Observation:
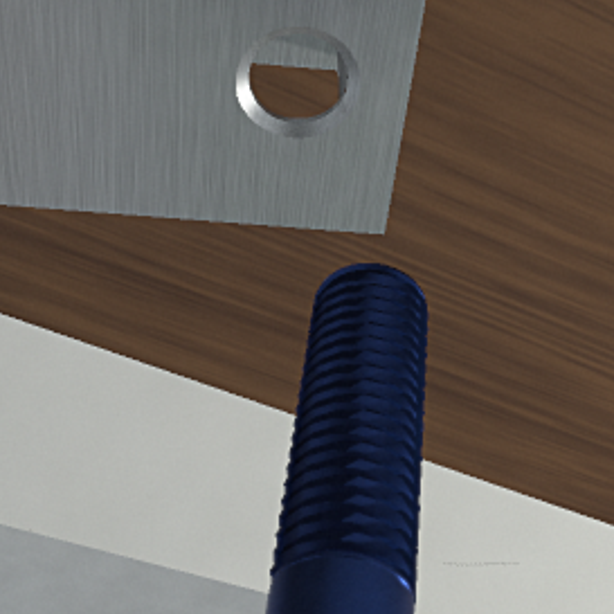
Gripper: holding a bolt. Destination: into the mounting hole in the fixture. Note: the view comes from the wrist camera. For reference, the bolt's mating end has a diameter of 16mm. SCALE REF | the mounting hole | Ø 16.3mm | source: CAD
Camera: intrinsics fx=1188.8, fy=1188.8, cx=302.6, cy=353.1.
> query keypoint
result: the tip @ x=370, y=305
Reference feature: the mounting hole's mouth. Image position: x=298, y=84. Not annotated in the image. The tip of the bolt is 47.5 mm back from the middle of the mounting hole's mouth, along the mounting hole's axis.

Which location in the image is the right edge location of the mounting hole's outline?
x=348, y=82
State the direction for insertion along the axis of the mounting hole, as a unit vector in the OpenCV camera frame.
[0.00, -0.67, 0.74]
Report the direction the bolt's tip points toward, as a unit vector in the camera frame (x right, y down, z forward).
[0.11, -0.66, 0.74]
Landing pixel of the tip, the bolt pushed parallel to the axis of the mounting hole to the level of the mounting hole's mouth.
x=358, y=121
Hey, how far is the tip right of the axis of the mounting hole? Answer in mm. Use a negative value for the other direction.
9.7
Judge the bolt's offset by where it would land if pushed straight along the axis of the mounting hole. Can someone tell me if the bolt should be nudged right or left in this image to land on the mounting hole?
It should be nudged left.
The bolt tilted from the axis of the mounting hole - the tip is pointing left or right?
right
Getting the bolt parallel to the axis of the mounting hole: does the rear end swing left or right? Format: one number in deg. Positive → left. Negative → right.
-6.0
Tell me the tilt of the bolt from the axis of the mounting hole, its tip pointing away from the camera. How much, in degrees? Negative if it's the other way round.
0.6
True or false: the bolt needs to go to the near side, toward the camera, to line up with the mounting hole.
True
